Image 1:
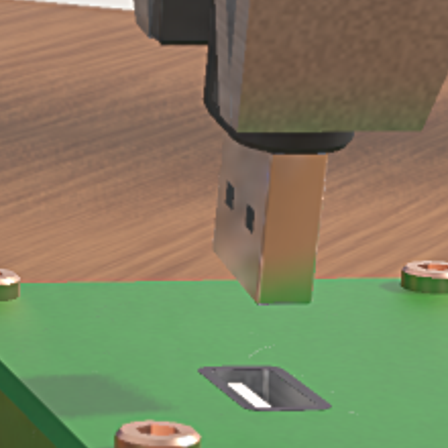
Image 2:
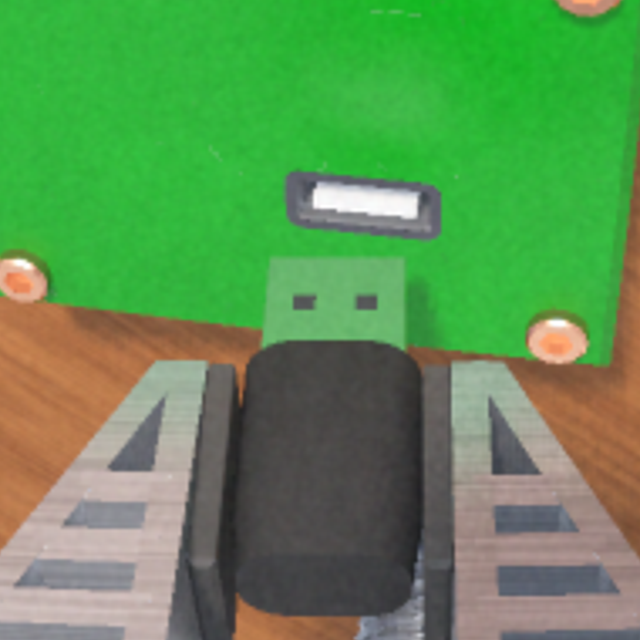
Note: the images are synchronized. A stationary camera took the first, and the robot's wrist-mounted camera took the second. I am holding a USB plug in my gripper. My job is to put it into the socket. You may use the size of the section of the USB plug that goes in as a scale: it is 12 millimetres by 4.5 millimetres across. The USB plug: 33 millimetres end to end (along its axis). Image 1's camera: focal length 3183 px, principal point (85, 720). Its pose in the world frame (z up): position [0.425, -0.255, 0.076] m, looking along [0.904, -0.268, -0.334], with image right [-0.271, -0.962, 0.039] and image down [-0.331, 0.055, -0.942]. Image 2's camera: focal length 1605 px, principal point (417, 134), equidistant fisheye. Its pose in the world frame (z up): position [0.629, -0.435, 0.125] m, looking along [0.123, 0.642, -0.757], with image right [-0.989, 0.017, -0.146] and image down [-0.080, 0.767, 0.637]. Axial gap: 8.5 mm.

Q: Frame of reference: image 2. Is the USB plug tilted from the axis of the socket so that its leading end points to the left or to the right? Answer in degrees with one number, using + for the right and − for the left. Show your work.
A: Leading end at (338, 273)
30 mm back along its center line: (325, 553)
If it were straight, that would be at (267, 548)
The difference has a component of 57.0 px to the right
At about 13.24 px/mm, that's 57.0 / 13.24 = 4.3 mm
Its tail end leans asin(4.3 / 30) = 8° that way, so its leading end points to the left
Answer: -8
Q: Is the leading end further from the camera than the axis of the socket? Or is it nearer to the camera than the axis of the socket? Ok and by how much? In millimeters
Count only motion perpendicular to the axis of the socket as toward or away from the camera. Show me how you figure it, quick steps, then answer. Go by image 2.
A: Image 2: leading end at (338, 273), socket at (362, 205)
Image 1: leading end at (260, 278), socket at (263, 388)
Let g be the gap along the axis, d the offset away from image 2's camera, and s the offset to the right in image 2
s ≈ -0.6 mm
In image 2 it looks 6.3 mm out along the axis: 0.69 g + 0.72 d = 6.3
In image 1 it looks 8.4 mm out along the axis: 0.97 g - 0.03 d - 0.23 s = 8.4
Solving: g = 8.5 mm, d = 0.6 mm
Answer: further, 0.6 mm
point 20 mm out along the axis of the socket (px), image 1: (278, 128)
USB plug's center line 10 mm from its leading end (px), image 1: (273, 151)
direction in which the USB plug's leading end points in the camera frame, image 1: [-0.07, 0.88, 0.46]
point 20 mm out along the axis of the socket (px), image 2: (321, 367)
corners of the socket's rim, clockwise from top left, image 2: (295, 179), (429, 192), (429, 232), (298, 218)
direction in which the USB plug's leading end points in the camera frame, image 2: [0.00, -0.65, 0.76]
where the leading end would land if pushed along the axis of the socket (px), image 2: (355, 208)
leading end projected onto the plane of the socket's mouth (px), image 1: (254, 386)
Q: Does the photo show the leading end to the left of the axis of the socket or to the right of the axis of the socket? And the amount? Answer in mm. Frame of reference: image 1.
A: left, 0.7 mm
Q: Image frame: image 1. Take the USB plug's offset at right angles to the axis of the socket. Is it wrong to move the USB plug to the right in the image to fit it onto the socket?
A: No
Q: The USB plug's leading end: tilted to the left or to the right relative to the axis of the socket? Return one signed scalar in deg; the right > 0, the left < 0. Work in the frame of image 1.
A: -2
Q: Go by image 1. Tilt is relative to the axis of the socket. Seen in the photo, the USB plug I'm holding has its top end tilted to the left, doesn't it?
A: No
